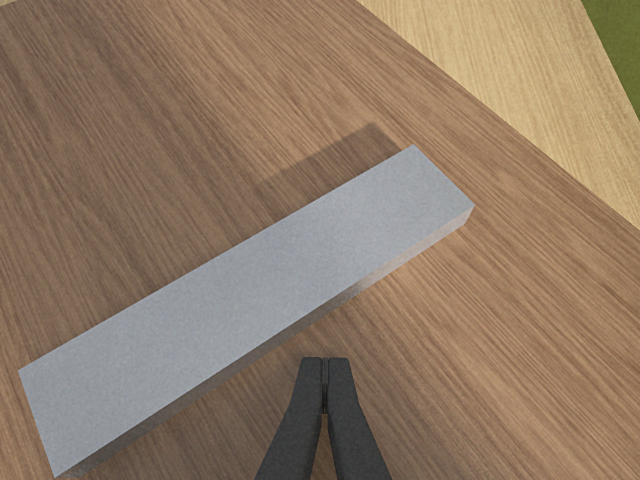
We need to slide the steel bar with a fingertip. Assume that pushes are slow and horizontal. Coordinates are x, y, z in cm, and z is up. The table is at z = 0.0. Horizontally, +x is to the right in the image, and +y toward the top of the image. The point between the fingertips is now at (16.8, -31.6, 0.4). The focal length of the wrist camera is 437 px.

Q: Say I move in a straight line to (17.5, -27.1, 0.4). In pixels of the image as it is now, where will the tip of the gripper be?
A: (344, 251)

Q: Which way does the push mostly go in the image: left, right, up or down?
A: up

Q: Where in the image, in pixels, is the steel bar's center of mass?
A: (269, 287)

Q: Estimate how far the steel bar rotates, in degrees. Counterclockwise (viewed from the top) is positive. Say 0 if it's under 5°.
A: 15

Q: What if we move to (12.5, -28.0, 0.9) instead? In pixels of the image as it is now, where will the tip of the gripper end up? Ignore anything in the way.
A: (206, 268)
